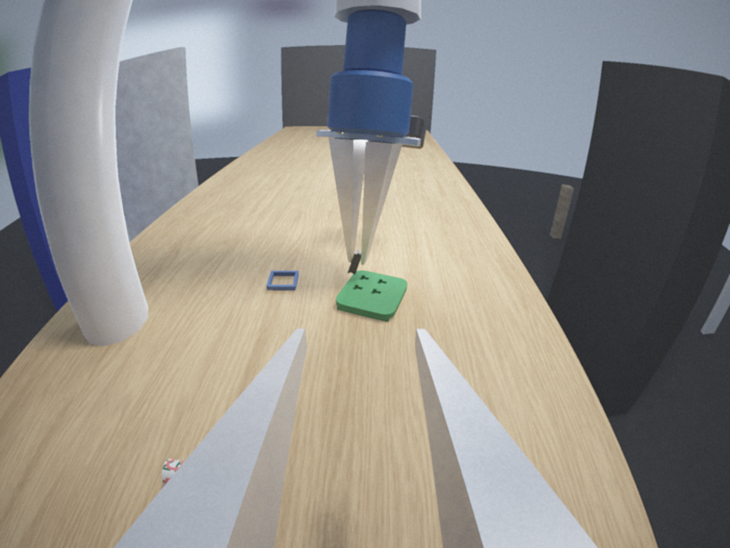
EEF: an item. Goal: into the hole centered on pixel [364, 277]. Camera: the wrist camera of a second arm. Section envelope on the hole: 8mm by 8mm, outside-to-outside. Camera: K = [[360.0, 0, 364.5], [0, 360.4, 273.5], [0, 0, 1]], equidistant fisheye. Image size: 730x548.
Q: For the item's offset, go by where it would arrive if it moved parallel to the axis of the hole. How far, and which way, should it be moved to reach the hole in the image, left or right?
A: 12.4 mm right

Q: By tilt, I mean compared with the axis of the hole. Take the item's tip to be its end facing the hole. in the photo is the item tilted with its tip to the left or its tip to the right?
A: left

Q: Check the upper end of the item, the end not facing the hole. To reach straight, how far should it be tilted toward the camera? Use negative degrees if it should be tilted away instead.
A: -7°
